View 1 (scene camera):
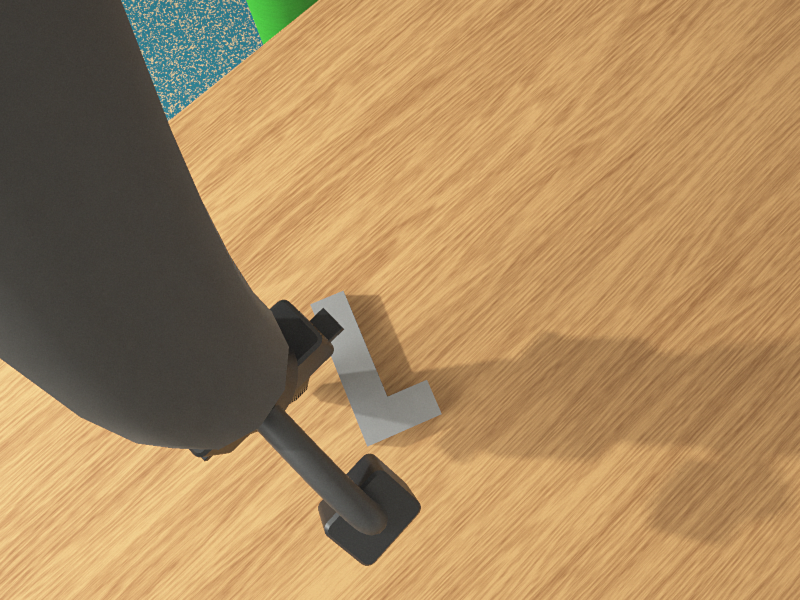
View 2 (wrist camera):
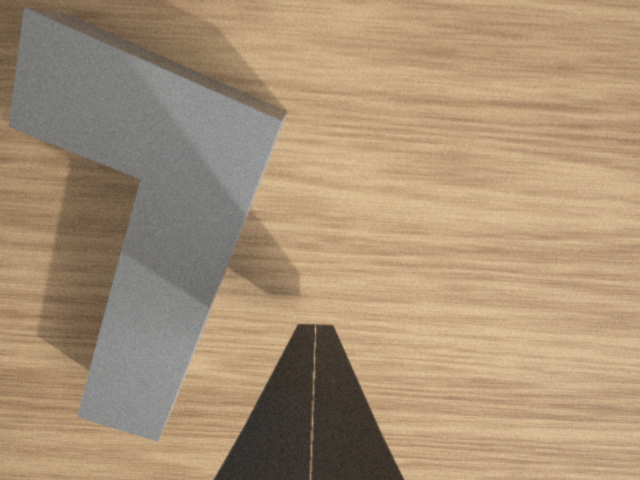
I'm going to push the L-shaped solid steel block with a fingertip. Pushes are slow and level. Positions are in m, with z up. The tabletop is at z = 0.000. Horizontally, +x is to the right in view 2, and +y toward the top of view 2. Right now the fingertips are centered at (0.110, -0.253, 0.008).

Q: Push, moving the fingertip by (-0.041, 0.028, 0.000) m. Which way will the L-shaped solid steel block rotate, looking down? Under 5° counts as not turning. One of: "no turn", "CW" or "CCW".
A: no turn
